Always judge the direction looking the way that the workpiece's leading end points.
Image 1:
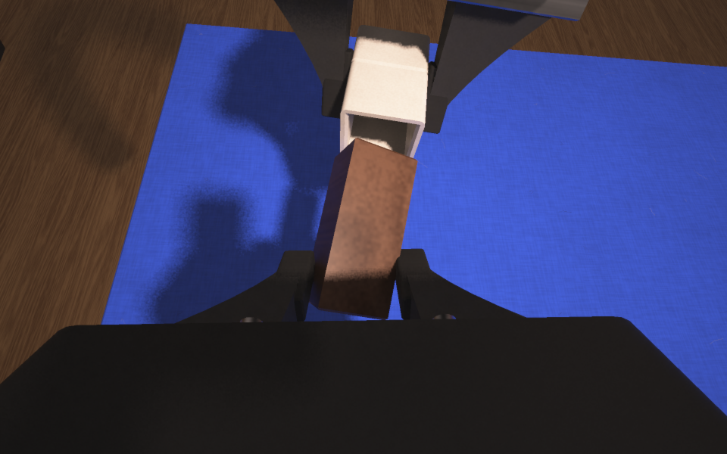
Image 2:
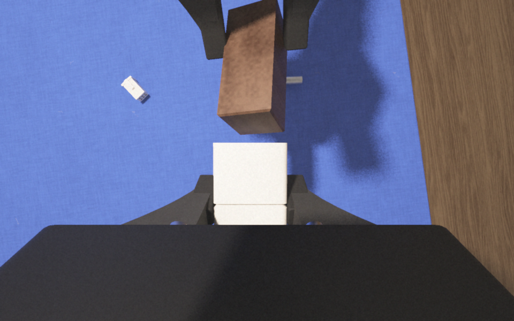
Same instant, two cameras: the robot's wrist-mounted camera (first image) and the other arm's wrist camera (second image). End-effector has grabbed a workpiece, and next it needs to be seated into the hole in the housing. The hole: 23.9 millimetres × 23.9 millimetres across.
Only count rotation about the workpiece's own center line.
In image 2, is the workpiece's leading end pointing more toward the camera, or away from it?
toward

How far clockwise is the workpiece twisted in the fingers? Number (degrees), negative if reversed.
+22
